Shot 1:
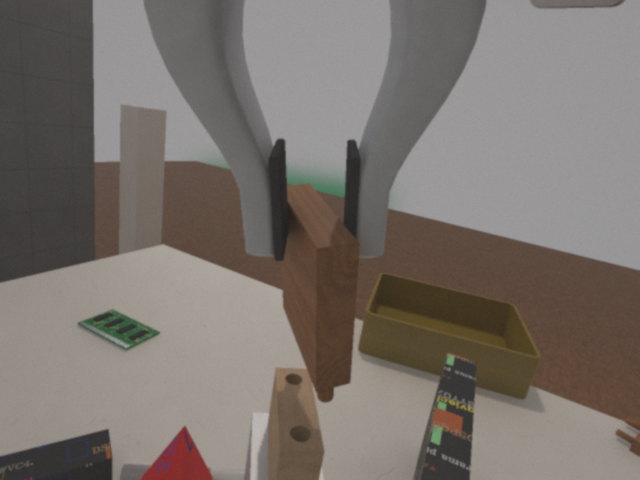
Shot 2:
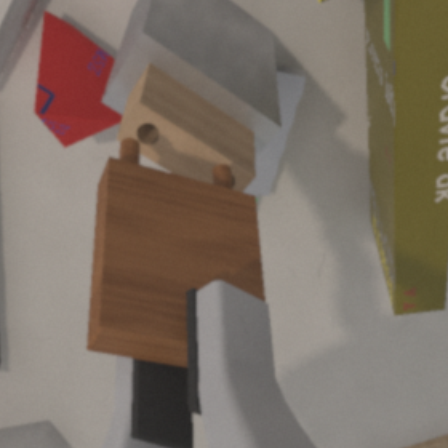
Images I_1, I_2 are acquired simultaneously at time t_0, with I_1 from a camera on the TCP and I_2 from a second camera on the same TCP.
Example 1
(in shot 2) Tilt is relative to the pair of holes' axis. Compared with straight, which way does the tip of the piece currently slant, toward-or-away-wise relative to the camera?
Toward the camera

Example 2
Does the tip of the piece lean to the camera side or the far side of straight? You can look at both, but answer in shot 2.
It leans to the camera side, by 14°.

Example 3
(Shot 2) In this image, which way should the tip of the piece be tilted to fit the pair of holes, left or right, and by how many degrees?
Right, 6 degrees

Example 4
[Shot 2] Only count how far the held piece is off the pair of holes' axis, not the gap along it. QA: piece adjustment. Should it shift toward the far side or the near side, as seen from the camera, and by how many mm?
Far side, 6 mm

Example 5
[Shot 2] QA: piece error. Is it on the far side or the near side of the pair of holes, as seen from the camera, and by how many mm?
Near side, 6 mm

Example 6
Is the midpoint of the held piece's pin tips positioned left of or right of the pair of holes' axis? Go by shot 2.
left

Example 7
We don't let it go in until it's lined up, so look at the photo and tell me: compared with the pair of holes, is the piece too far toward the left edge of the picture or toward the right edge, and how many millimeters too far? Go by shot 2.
Toward the left edge, 3 mm

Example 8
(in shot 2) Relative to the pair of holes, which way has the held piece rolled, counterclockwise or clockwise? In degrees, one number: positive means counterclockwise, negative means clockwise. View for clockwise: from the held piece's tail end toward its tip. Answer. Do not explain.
11

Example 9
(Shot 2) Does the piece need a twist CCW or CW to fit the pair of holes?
It needs an 11° twist CW.

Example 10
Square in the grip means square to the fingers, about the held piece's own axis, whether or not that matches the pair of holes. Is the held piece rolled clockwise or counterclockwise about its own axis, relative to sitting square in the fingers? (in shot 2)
counterclockwise
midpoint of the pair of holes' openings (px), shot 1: (296, 403)
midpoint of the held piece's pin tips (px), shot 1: (313, 366)
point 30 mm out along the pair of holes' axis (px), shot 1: (311, 318)
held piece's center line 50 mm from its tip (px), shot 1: (312, 227)
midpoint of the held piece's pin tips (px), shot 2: (177, 156)
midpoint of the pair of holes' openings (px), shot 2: (187, 158)
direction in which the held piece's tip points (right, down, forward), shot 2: [-0.01, -0.87, 0.49]
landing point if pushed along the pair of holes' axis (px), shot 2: (179, 136)
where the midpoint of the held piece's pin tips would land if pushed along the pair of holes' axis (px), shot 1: (308, 393)
